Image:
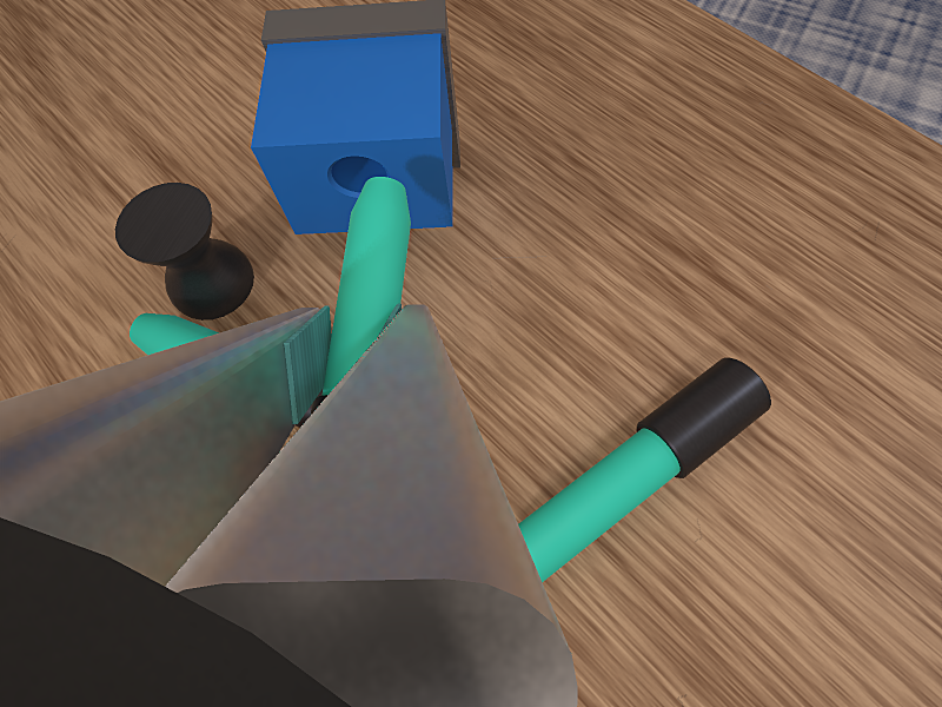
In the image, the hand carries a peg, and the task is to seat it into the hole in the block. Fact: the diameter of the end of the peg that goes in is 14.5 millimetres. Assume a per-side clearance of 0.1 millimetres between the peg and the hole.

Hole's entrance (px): (359,178)
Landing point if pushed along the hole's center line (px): (387,148)
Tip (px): (385,187)
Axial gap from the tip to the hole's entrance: 12.6 mm
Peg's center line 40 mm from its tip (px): (363,342)
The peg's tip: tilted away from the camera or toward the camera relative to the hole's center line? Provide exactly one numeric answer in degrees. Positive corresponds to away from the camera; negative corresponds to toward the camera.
-9
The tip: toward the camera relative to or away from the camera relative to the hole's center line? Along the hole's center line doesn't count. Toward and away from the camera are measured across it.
Toward
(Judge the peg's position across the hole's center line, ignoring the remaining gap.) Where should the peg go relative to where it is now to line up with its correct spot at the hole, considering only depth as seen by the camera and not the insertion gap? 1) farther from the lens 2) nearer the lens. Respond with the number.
1
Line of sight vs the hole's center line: 50°
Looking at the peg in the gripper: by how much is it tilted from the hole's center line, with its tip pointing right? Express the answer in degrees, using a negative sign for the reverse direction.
4
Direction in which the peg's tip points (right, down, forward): [0.09, -0.95, 0.29]
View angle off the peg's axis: 60°
